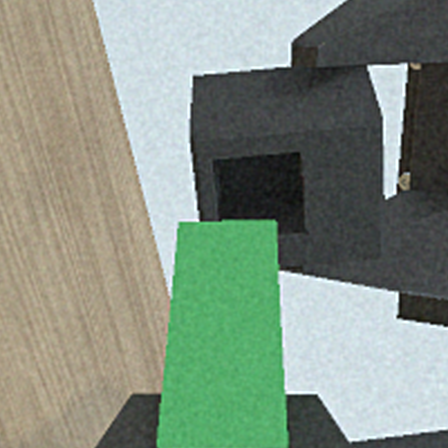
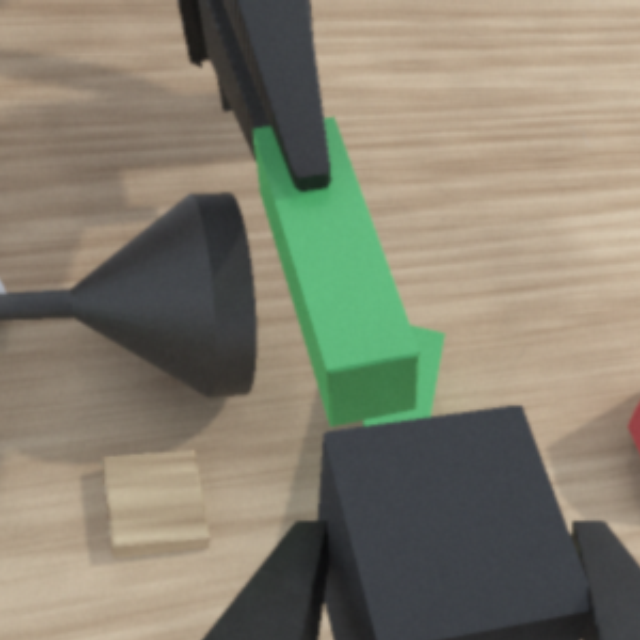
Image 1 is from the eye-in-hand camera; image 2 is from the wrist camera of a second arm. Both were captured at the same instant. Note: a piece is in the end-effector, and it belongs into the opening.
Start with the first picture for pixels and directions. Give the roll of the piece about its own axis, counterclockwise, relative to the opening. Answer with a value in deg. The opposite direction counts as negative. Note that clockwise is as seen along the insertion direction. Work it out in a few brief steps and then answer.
Across its tip, its midline runs from x=183, y=263 to x=272, y=262
Matched to the opening, that would run from x=183, y=266 to x=272, y=259
So it's rolled about 4° clockwise
Answer: -4

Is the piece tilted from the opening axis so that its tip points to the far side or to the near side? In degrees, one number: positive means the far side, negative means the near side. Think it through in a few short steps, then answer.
If it were straight, the piece would be seen about 27° from end-on
It's seen about 29° from end-on
Its rear end leans 29 - 27 = 2° to the far side, so its tip points to the near side
Answer: -2

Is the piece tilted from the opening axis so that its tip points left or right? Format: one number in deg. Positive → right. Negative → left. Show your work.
Tip at x=227, y=262
50 mm back along its center line: x=224, y=432
If it were straight, that would be at x=228, y=425
The difference has a component of 4.2 px left
At about 7.06 px/mm, that's 4.2 / 7.06 = 0.6 mm
Its rear end leans asin(0.6 / 50) = 1° that way, so its tip points right
Answer: +1
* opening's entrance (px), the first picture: x=259, y=197
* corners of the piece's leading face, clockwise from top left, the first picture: x=181, y=222, x=273, y=221, x=272, y=301, x=184, y=302
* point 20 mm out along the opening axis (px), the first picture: x=262, y=243
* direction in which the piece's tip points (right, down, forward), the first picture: [0.01, -0.57, 0.82]
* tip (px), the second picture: x=374, y=392
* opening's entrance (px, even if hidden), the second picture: x=413, y=501
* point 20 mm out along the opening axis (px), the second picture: x=384, y=404
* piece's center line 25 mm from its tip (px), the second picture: x=341, y=291
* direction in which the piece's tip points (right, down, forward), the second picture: [0.29, 0.83, -0.49]
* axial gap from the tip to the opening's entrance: 27.6 mm
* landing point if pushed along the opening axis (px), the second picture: x=411, y=520
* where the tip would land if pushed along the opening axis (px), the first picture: x=227, y=198

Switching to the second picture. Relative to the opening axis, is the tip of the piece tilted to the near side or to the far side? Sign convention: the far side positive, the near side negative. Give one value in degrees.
0

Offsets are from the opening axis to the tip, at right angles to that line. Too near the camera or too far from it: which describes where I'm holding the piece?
Too far from it.
